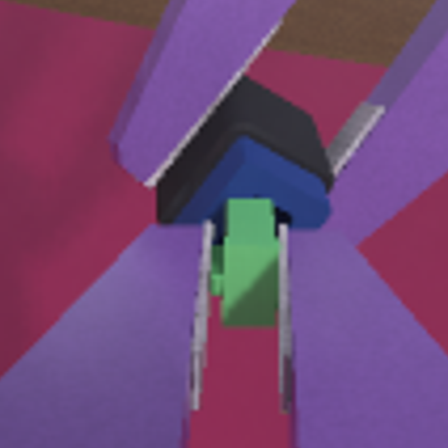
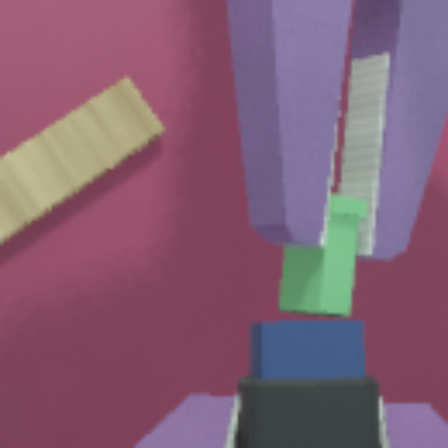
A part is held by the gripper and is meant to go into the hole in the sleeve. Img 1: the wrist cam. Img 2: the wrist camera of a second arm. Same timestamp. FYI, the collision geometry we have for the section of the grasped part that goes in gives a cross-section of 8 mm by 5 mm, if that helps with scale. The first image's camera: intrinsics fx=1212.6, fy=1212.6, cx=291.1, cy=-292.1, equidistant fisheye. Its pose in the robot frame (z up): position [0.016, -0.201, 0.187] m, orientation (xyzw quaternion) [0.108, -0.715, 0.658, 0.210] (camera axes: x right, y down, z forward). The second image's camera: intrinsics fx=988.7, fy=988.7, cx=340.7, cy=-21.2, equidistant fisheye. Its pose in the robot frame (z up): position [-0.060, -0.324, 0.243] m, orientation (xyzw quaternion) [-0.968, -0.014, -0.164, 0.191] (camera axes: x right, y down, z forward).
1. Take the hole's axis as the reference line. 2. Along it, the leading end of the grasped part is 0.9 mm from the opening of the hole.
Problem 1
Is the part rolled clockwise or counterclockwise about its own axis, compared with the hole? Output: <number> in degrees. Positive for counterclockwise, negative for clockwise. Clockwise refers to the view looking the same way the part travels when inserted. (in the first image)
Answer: +32.9
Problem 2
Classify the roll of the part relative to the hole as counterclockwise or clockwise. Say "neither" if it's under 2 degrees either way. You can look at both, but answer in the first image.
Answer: Counterclockwise
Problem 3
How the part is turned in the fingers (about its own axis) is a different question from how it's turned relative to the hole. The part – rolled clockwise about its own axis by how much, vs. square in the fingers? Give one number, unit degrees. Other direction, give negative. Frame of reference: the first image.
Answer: 0.0
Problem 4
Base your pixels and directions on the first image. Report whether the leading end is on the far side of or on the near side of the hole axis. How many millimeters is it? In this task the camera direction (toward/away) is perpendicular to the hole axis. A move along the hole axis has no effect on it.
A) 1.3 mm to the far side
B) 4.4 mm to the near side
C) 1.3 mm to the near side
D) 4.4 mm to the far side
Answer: C
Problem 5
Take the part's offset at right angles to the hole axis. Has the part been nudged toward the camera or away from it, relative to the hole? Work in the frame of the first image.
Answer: Toward it
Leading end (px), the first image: x=248, y=229
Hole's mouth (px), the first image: x=252, y=234
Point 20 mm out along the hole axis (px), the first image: x=274, y=333
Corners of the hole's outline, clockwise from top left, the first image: x=254, y=194, x=296, y=217, x=251, y=273, x=209, y=250
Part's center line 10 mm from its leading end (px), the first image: x=250, y=268
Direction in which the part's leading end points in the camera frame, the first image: [-0.05, -0.01, 1.00]
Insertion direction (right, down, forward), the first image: [-0.13, -0.09, 0.99]
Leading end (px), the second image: x=313, y=314
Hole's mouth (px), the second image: x=303, y=322
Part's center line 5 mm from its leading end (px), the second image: x=317, y=274
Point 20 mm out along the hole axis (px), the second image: x=300, y=161
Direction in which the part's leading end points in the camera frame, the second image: [-0.09, 0.93, -0.35]
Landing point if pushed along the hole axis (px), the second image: x=313, y=321
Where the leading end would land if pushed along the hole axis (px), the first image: x=248, y=225
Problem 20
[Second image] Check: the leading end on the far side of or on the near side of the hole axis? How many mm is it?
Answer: 0.5 mm to the near side
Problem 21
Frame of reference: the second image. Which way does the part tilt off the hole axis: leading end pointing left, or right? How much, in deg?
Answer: 6.8 degrees left
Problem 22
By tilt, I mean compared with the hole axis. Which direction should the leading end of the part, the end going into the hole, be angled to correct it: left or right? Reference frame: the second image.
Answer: right
